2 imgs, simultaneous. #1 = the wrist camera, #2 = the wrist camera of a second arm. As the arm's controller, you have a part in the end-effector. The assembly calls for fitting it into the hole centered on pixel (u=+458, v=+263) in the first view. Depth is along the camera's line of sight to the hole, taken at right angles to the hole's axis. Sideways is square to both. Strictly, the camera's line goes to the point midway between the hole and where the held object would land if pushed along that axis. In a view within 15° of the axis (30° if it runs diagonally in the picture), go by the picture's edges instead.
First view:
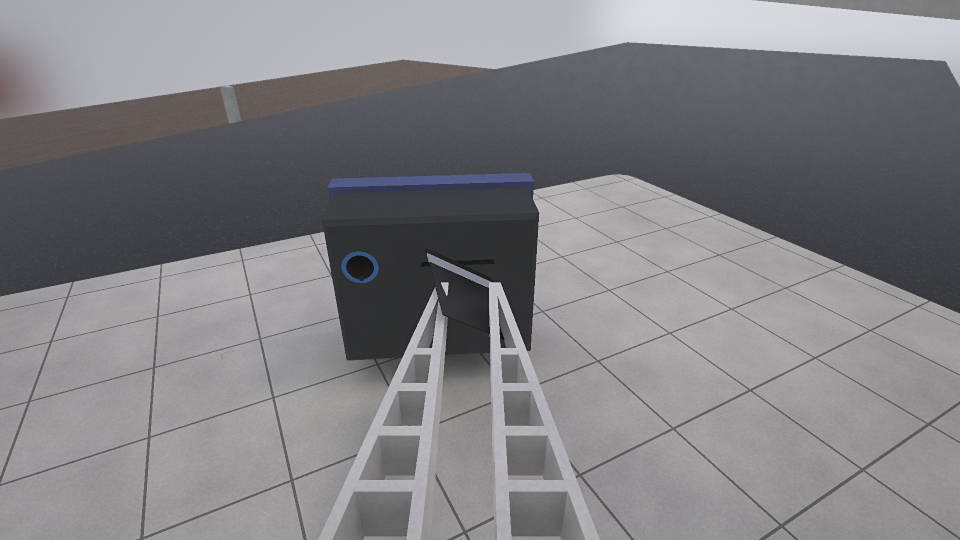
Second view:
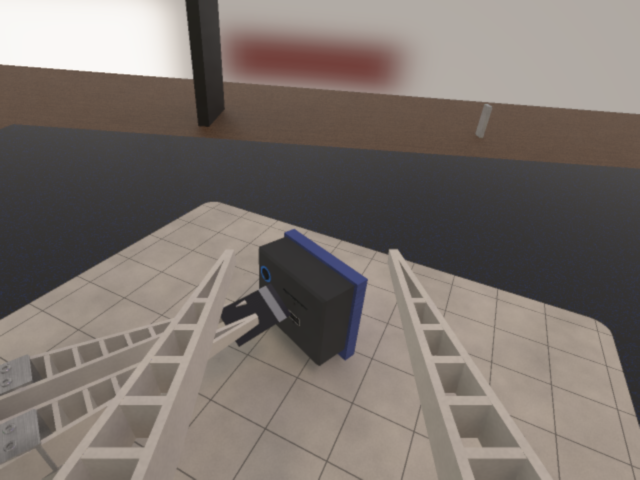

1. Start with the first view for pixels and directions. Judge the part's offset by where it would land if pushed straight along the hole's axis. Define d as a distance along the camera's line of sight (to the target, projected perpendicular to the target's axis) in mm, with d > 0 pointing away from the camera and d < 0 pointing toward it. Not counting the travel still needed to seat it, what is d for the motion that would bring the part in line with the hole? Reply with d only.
6.1
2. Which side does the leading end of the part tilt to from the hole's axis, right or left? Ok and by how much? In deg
Left, 6.9°
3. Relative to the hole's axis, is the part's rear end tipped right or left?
Right
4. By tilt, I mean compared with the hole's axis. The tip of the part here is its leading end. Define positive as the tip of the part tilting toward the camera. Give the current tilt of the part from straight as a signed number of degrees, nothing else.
-3.7
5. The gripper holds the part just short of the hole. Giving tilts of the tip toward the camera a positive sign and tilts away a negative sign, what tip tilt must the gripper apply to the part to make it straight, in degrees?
+3.7°
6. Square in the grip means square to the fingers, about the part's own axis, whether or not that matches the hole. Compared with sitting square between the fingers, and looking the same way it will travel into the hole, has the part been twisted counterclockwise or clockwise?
clockwise
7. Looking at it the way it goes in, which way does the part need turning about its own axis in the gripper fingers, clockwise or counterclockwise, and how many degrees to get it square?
30.7° counterclockwise
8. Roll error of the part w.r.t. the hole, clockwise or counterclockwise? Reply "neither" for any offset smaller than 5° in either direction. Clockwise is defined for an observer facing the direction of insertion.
Clockwise
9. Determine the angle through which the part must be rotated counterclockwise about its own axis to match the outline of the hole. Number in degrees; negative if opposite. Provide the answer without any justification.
+31.4
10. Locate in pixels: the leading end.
[459, 263]
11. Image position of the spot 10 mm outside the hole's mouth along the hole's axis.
[459, 278]
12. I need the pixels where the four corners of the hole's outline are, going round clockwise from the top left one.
[421, 262], [494, 259], [494, 264], [421, 267]
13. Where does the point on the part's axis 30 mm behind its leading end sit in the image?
[477, 312]
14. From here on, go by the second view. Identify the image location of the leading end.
[280, 298]
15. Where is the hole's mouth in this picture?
[294, 299]
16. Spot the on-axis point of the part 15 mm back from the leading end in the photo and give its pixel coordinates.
[262, 309]
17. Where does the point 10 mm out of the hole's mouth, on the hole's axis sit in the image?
[282, 305]
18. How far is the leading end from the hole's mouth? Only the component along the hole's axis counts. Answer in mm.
11.1 mm
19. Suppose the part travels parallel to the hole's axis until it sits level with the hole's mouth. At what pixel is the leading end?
[294, 291]
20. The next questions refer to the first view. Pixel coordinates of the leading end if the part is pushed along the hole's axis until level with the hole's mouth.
[457, 247]
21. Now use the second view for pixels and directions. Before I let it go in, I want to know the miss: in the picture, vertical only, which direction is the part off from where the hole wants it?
Up
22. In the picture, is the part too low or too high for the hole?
It's too high in the picture.
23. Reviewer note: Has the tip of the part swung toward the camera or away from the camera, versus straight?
The tip has swung 7.5° away from the camera.
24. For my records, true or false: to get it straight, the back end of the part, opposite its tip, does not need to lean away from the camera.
False
